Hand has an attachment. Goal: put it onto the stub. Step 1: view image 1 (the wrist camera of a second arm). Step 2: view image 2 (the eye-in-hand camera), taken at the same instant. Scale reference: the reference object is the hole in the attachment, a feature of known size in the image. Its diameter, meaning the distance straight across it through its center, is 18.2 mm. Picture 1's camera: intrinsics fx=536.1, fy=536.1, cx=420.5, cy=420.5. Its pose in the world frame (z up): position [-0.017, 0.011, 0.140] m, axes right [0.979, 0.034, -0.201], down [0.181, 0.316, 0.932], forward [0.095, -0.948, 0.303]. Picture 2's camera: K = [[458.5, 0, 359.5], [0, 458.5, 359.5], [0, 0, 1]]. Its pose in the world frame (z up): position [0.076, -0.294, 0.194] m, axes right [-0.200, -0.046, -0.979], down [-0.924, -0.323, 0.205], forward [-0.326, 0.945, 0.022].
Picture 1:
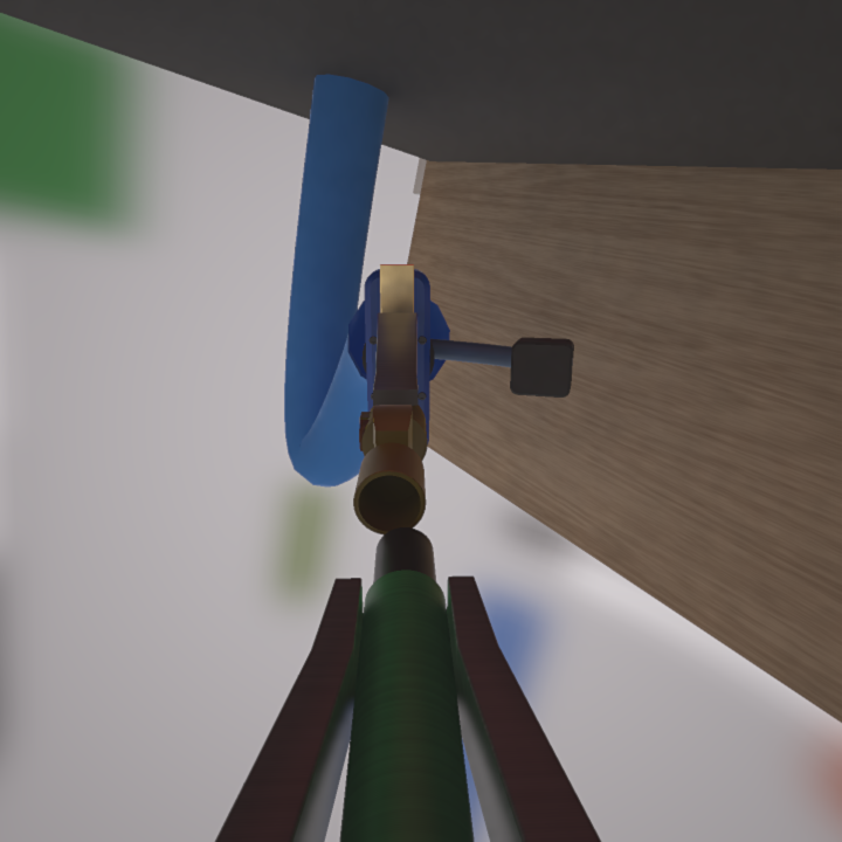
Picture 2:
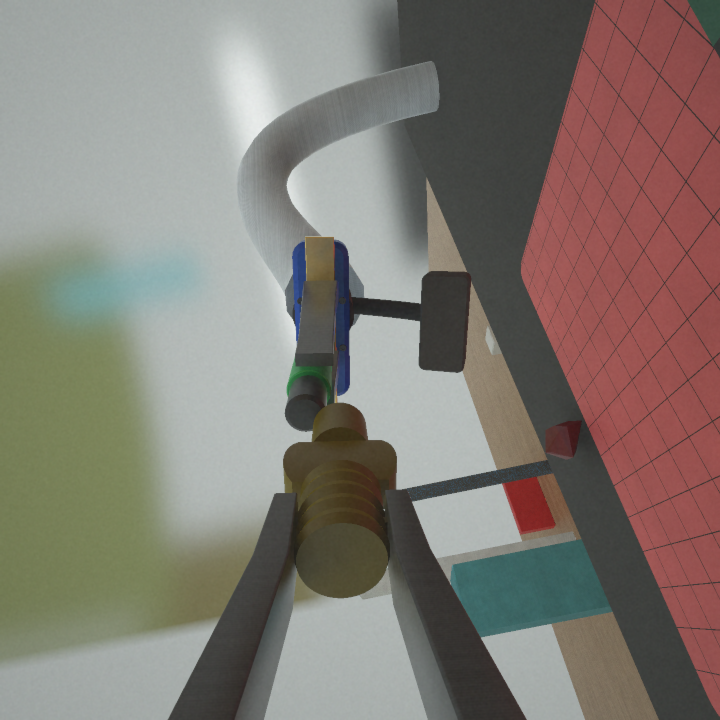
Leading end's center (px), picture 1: (389, 504)
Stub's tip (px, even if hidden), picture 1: (404, 549)
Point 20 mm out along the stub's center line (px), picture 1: (404, 516)
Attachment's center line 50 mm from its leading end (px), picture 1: (394, 442)
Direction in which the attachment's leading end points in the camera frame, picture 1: [0.02, 0.32, -0.95]
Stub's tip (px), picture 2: (305, 414)
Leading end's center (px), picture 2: (339, 426)
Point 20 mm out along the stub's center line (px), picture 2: (301, 439)
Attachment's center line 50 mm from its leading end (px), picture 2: (341, 501)
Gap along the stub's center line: 2.5 mm
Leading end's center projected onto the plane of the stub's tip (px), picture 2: (339, 423)
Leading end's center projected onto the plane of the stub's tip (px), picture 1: (389, 508)
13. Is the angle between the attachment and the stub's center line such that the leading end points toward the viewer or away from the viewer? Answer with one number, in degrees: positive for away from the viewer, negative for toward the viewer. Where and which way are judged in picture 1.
0
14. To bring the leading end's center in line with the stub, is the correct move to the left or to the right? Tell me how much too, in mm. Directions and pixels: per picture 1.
Right, 4.6 mm
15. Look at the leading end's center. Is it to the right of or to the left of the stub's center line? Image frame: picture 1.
Left
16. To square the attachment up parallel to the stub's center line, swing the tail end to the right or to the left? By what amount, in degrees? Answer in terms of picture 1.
Left, 1°
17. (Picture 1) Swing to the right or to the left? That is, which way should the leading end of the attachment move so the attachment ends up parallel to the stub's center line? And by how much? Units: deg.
Right, 1°
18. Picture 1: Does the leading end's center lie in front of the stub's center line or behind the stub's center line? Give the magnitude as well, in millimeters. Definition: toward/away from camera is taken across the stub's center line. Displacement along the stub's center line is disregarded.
In front, 13.6 mm
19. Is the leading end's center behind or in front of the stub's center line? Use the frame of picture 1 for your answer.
In front
